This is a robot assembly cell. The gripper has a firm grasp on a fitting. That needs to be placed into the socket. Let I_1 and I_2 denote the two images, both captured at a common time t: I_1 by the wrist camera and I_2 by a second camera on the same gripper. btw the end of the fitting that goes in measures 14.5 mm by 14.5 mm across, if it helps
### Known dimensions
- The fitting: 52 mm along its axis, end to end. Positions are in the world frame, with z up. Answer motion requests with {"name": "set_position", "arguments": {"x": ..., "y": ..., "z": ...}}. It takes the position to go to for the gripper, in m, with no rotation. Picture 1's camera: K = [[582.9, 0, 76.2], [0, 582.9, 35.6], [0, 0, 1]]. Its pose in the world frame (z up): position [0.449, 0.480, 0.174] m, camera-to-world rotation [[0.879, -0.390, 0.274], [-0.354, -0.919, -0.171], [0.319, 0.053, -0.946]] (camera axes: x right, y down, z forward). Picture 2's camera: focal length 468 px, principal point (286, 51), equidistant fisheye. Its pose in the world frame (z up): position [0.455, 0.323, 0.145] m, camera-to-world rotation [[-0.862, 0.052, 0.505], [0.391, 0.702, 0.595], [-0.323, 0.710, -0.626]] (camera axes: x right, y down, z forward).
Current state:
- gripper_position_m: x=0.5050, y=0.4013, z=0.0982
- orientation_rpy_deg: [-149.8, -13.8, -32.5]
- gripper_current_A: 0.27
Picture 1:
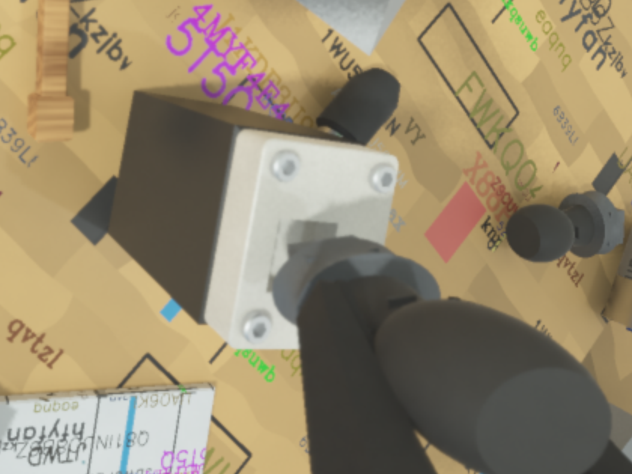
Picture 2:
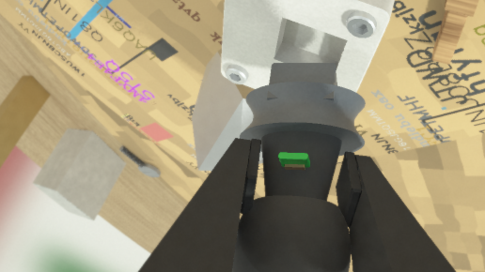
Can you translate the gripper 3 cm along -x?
{"name": "set_position", "arguments": {"x": 0.4750, "y": 0.4013, "z": 0.0982}}

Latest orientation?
[-149.8, -13.8, -32.5]

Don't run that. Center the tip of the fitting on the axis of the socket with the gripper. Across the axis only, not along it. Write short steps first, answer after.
Now at x=0.5050, y=0.4013, z=0.0982
Move by x=0.0019, y=-0.0013, z=0.0000
x: 0.5050 + 0.0019 = 0.5069
y: 0.4013 - 0.0013 = 0.4000
z: 0.0982 + 0.0000 = 0.0982
Answer: {"name": "set_position", "arguments": {"x": 0.5069, "y": 0.4000, "z": 0.0982}}
